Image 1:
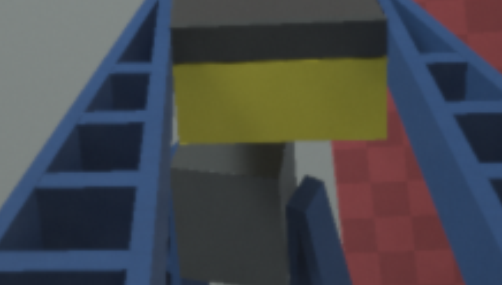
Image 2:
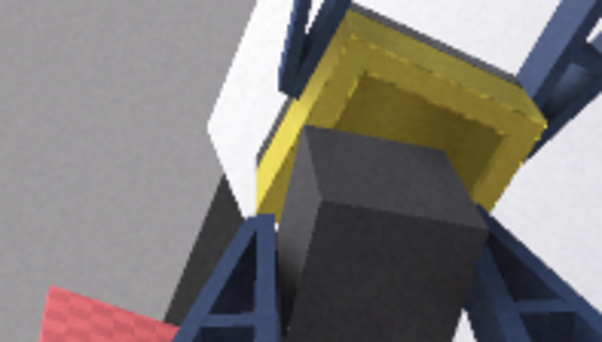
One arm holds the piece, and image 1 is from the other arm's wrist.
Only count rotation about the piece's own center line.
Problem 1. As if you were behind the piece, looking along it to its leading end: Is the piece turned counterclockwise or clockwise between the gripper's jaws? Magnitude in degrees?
16° clockwise
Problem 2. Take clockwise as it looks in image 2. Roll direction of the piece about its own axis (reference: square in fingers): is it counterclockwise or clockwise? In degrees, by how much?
16° clockwise
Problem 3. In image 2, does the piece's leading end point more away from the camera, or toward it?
away
